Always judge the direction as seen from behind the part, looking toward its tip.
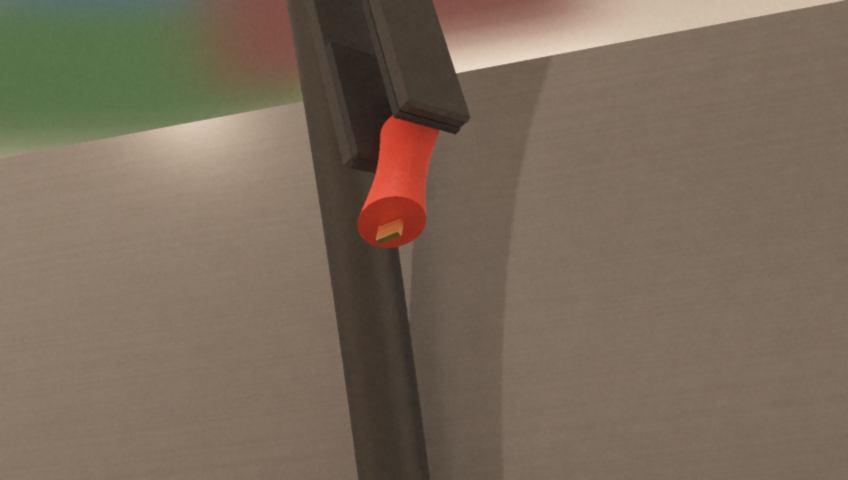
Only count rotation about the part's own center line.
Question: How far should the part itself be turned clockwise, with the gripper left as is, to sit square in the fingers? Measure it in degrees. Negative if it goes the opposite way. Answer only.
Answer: 23
